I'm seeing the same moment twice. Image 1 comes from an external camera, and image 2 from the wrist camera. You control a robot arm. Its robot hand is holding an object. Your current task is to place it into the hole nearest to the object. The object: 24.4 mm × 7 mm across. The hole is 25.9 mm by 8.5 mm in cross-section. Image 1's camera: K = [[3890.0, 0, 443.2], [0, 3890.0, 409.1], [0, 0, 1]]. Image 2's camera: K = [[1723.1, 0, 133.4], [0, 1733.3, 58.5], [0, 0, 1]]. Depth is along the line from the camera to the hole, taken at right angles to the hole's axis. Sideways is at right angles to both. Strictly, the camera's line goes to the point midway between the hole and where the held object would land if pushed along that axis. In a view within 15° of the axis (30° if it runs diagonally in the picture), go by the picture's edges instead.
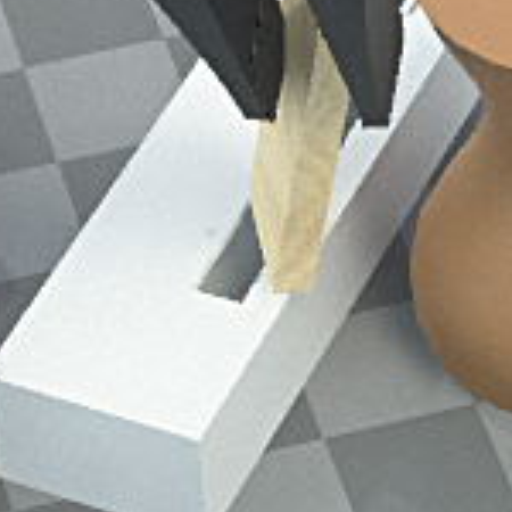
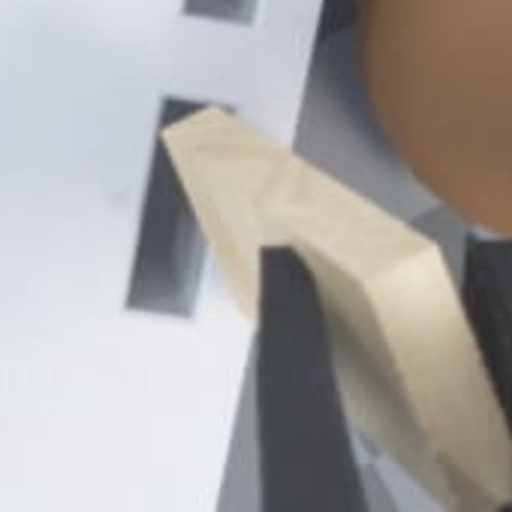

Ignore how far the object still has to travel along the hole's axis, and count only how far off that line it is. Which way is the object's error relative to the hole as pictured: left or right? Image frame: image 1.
Right
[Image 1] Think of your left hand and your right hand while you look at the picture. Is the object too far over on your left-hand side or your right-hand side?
It's too far over on the right-hand side.
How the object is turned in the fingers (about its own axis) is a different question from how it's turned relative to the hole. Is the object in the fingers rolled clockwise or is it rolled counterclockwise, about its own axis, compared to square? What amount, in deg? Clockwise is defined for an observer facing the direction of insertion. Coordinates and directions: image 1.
Counterclockwise, 22°
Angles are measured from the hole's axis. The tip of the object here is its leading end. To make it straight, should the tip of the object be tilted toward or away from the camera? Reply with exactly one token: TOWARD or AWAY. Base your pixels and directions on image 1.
TOWARD
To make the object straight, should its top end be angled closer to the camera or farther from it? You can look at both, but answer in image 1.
It should be angled farther from the camera.
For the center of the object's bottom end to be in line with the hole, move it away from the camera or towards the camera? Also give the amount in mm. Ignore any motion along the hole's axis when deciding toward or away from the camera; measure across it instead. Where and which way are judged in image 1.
Away, 1.0 mm
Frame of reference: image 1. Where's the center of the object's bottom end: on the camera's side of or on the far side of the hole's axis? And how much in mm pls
Camera's side, 1.0 mm
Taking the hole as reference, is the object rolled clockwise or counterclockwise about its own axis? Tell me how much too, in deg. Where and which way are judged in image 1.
Counterclockwise, 34°
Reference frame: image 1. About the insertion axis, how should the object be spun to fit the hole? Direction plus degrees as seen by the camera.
CW 34°
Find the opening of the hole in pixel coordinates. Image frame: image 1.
[250, 245]
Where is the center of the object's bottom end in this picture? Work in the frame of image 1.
[279, 241]
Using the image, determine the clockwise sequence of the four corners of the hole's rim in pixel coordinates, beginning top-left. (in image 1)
[258, 190], [303, 203], [241, 300], [195, 287]
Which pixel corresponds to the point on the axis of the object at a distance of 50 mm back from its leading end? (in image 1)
[318, 29]
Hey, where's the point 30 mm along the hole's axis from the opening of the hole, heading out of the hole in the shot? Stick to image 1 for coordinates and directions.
[241, 116]
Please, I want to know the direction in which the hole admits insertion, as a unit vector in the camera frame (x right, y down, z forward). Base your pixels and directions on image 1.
[0.01, 0.69, 0.73]
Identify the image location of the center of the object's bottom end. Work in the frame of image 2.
[226, 209]
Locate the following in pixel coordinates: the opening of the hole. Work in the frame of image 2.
[180, 211]
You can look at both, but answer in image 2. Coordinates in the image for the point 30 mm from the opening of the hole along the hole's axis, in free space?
[216, 291]
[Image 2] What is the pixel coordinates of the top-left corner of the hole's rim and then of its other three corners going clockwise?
[166, 98], [237, 110], [194, 321], [124, 310]
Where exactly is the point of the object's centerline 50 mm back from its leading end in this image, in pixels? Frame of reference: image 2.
[401, 349]
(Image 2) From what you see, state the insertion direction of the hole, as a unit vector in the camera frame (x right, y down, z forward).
[-0.09, -0.18, 0.98]
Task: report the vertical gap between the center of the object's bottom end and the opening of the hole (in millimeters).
1.4 mm
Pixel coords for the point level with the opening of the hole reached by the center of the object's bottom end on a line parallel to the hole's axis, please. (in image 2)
[224, 206]
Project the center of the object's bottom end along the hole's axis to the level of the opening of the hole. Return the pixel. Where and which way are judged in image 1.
[280, 247]
